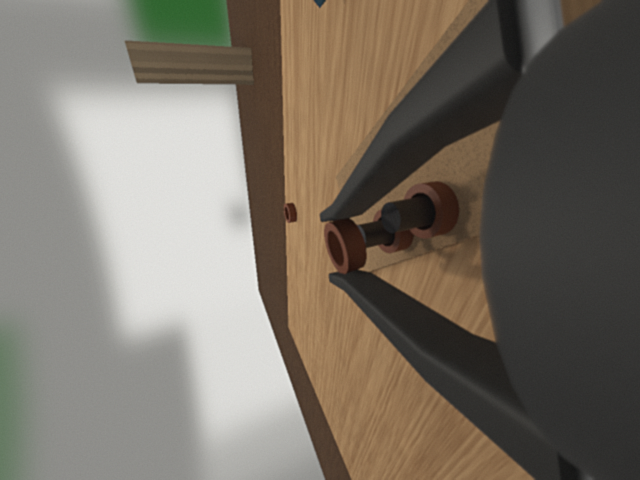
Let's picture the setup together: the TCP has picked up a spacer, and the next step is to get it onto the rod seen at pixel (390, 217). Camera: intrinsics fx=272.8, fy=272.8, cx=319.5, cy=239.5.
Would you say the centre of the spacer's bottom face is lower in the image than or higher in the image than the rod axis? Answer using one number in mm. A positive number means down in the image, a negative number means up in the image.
9.0
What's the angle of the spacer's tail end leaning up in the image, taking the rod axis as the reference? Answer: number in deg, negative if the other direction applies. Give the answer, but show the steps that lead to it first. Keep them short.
Leading end at (353, 242)
10 mm back along its center line: (337, 247)
If it were straight, that would be at (337, 246)
The difference has a component of 1.5 px down in the image
At about 1.82 px/mm, that's 1.5 / 1.82 = 0.8 mm
Its tail end leans asin(0.8 / 10) = 5° that way, so its leading end points up in the image
So: -5
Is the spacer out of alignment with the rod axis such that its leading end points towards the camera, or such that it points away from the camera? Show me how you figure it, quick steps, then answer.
If it were straight, the spacer would be seen about 62° from end-on
It's seen about 66° from end-on
Its tail end leans 66 - 62 = 4° away from the camera, so its leading end points towards the camera
So: Towards
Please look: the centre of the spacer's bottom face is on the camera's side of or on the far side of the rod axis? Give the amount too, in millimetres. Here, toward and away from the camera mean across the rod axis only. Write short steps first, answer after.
Leading end at (353, 242), rod at (390, 217)
Gap along the axis ≈ 13.2 mm
Pushed straight on, it lands at (372, 238)
Its miss has a component of 21.1 px away from the camera
Scale that way ≈ 1.05 px/mm
Offset = 21.1 / 1.05 = 20.1 mm
So: 20.1 mm to the far side
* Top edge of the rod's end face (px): (386, 202)
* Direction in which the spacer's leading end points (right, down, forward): [0.91, -0.28, 0.29]
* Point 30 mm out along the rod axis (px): (337, 228)
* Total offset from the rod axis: 22.0 mm
